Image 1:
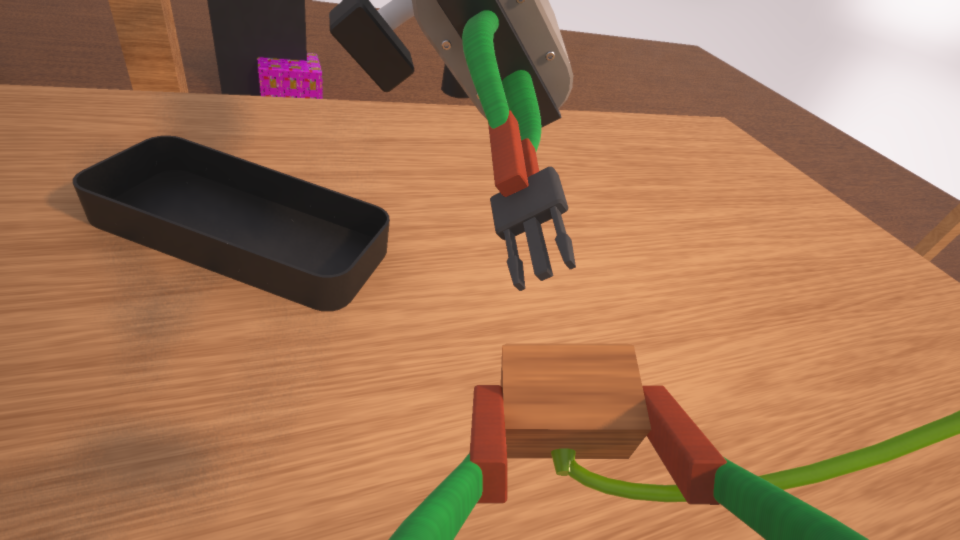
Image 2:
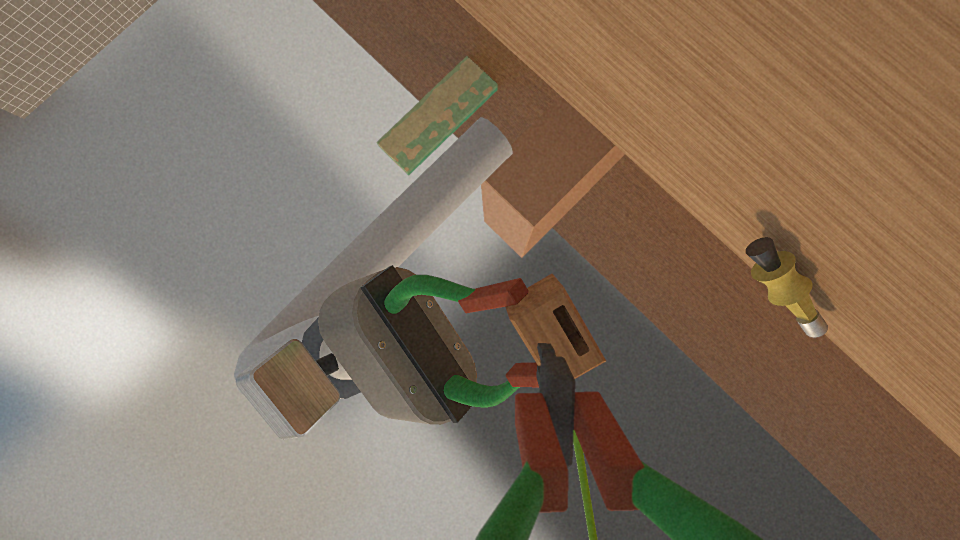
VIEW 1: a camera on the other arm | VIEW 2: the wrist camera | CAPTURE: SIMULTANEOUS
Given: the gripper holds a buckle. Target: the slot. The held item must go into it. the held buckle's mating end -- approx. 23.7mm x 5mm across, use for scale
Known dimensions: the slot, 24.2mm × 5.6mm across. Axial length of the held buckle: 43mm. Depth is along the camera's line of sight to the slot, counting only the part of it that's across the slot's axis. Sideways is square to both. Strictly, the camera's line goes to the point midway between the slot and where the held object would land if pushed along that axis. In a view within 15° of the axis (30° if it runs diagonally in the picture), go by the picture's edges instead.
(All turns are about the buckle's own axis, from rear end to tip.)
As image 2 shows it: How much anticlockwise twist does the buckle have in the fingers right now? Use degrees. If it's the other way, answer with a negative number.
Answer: -1

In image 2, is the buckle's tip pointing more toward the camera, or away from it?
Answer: Away

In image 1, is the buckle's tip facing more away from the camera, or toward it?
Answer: Toward
